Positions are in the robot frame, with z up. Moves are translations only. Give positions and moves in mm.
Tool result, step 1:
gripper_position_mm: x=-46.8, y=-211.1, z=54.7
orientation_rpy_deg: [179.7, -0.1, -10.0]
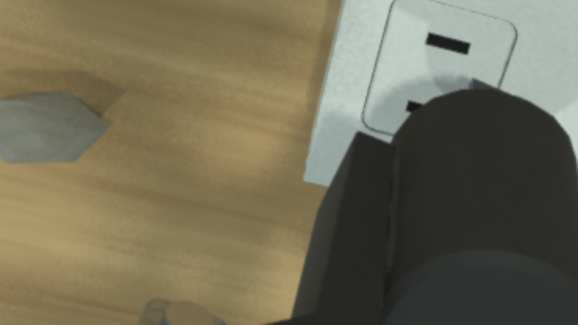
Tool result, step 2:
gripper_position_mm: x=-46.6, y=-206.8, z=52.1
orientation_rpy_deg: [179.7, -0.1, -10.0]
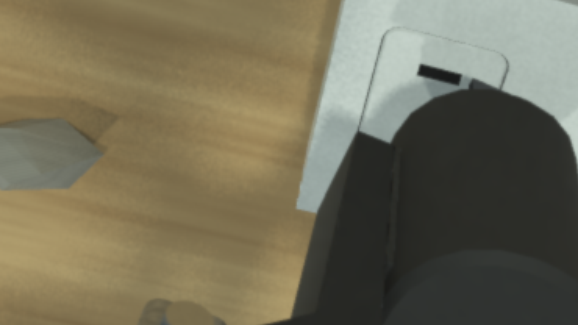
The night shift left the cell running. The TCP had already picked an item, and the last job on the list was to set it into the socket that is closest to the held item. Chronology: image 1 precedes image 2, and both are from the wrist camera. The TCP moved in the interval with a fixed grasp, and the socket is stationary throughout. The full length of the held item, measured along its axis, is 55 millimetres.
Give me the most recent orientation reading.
[179.7, -0.1, -10.0]

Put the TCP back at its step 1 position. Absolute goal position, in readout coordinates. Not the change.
x=-46.8, y=-211.1, z=54.7
